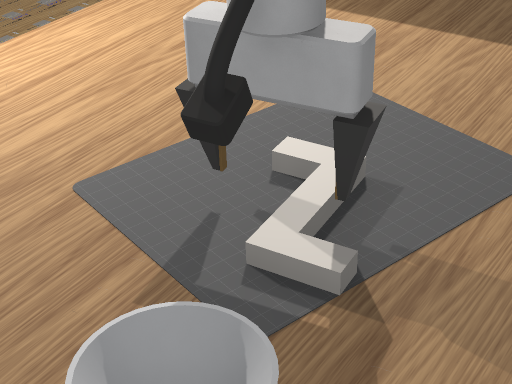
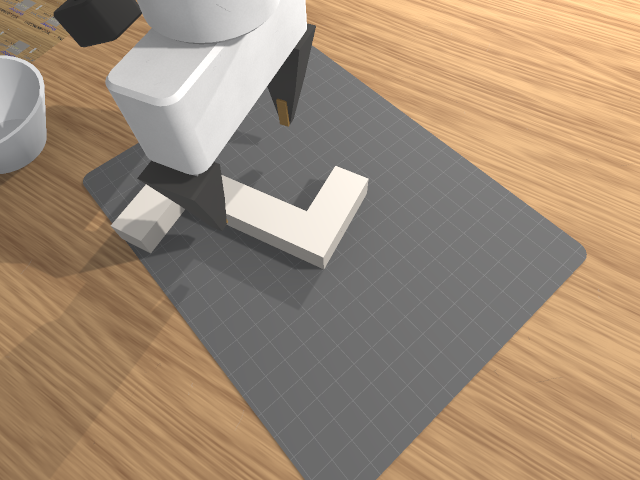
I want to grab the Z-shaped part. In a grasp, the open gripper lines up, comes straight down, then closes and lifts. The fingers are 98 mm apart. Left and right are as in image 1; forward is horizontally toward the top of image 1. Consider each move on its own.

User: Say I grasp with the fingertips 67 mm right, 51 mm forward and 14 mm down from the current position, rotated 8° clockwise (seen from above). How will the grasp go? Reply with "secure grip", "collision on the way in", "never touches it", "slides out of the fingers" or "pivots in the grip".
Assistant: collision on the way in

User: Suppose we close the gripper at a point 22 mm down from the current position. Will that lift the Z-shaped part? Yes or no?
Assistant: Yes

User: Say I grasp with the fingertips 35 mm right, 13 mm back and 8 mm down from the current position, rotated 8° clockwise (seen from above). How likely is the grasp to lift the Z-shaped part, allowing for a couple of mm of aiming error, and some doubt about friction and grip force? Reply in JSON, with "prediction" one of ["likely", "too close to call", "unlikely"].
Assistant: {"prediction": "too close to call"}

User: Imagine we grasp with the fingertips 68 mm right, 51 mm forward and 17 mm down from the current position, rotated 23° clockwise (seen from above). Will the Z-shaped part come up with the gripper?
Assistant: No.

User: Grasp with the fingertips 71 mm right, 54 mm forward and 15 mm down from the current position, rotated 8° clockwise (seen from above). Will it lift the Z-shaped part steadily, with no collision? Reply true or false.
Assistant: false

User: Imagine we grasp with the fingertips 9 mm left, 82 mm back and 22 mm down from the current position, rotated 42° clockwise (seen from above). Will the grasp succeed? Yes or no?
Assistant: No

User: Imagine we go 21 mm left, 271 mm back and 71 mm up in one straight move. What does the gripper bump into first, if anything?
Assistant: Nothing

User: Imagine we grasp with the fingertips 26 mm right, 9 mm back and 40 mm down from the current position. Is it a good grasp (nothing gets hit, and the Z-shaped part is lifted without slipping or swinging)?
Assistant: No

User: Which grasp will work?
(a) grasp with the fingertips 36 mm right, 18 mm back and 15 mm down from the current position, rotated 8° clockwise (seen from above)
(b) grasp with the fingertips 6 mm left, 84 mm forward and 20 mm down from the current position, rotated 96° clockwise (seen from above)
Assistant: (a)

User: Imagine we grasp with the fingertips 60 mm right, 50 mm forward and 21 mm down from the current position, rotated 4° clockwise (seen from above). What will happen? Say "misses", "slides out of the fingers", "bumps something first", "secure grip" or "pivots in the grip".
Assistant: bumps something first

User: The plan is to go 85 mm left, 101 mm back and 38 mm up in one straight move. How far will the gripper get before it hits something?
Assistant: All the way
